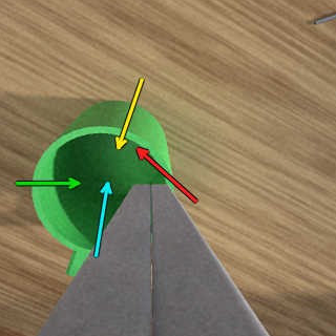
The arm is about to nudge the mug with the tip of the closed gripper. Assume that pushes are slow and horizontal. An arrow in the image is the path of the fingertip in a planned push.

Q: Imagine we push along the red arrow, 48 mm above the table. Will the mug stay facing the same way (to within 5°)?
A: No
